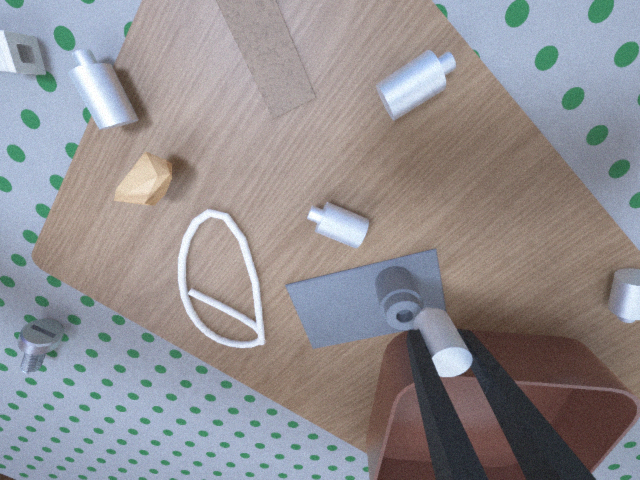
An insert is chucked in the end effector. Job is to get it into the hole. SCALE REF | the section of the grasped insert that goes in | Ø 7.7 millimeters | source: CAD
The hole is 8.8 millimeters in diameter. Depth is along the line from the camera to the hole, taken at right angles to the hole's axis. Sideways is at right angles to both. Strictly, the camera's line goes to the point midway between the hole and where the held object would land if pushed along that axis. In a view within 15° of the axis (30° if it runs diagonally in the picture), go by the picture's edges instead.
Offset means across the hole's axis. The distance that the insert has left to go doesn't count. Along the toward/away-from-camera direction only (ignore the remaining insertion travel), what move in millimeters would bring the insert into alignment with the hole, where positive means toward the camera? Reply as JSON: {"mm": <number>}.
{"mm": -1.5}
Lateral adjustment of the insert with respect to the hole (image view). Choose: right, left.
Left
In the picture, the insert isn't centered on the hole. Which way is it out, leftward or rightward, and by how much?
Rightward, 11.0 mm
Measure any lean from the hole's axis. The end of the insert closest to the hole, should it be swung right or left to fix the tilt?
It should be swung right.
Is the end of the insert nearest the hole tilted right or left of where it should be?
left
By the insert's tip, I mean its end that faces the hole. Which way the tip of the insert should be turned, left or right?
It should be turned to the right.
